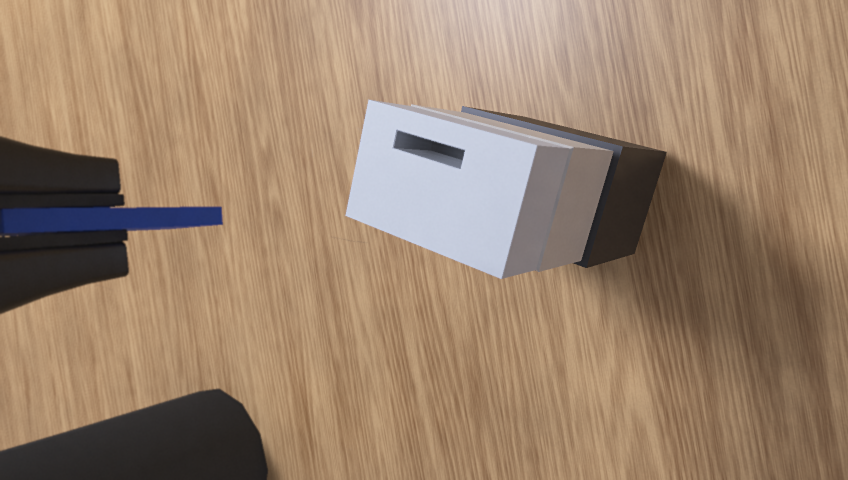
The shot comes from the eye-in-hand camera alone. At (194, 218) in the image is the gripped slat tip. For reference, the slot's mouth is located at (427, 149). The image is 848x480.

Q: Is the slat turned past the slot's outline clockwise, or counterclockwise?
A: counterclockwise

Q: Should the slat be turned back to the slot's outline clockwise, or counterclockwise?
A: clockwise

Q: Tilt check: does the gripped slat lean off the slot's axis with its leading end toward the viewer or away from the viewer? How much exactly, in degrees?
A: toward, 1.4°

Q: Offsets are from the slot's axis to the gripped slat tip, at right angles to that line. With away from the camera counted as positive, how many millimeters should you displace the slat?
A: -31.9 mm

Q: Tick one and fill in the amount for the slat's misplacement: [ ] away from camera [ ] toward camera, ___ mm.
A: Away from camera, 31.9 mm
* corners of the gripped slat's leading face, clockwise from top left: (167, 212), (222, 206), (223, 224), (168, 229)
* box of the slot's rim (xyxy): [393, 130, 464, 169]
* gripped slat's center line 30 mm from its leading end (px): (57, 222)
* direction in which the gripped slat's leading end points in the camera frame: [0.60, -0.06, 0.80]
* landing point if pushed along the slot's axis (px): (334, 210)
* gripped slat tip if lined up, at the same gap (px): (292, 140)
